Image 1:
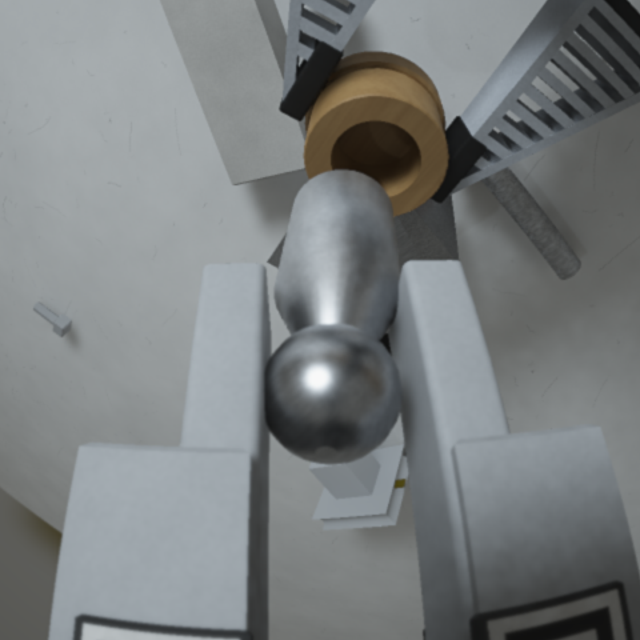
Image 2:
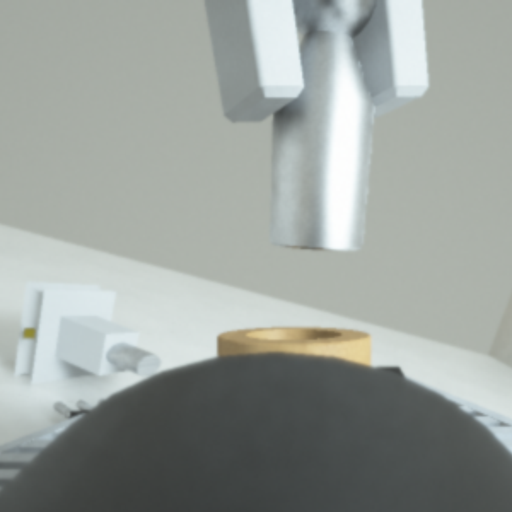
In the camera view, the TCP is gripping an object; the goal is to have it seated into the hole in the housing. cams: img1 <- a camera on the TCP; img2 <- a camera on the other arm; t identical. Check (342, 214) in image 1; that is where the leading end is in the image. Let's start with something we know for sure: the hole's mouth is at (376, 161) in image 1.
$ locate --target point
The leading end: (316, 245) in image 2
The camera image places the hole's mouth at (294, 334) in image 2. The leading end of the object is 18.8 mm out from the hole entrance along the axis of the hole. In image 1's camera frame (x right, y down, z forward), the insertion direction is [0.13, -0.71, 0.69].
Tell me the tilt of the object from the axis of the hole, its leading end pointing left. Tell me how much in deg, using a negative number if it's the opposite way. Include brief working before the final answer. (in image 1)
Leading end at (342, 214)
50 mm back along its center line: (329, 414)
If it were straight, that would be at (319, 441)
The difference has a component of 9.1 px right
At about 7.71 px/mm, that's 9.1 / 7.71 = 1.2 mm
Its tail end leans asin(1.2 / 50) = 1° that way, so its leading end points left
=> 1
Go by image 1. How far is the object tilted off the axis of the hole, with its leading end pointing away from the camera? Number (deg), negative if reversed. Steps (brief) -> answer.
If it were straight, the object would be seen about 37° from end-on
It's seen about 29° from end-on
Its tail end leans 37 - 29 = 8° closer to the camera, so its leading end points farther from the camera
=> 8
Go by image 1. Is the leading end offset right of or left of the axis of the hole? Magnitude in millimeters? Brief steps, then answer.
Leading end at (342, 214), hole at (376, 161)
Gap along the axis ≈ 18.8 mm
Pushed straight in, it lands at (346, 166)
Its miss has a component of 28.9 px left
Scale that way ≈ 4.32 px/mm
Offset = 28.9 / 4.32 = 6.7 mm
=> left, 6.7 mm
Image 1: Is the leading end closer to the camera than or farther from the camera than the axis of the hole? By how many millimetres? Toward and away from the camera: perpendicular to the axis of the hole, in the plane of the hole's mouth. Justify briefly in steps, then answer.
Image 1: leading end at (342, 214), hole at (376, 161)
Image 2: leading end at (316, 245), hole at (294, 334)
Let g be the gap along the axis, d the offset away from image 1's camera, and s the offset to the right in image 1
s ≈ -6.7 mm
In image 1 it looks 10.8 mm out along the axis: 0.51 g + 0.86 d + 0.05 s = 10.8
In image 2 it looks 19.2 mm out along the axis: 0.99 g + 0.1 d - 0.06 s = 19.2
Solving: g = 18.8 mm, d = 1.8 mm
=> farther, 1.8 mm
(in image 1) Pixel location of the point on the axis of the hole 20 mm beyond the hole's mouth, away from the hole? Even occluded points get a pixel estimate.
(376, 213)
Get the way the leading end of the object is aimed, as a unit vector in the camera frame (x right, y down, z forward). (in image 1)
[0.12, -0.61, 0.79]
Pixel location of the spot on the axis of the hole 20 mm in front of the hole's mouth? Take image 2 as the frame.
(293, 238)
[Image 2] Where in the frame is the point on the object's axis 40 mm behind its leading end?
(328, 29)
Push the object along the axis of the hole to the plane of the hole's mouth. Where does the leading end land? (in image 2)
(315, 331)
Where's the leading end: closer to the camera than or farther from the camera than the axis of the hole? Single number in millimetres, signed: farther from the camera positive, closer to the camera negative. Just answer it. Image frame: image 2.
5.0
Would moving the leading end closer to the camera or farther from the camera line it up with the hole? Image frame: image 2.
closer
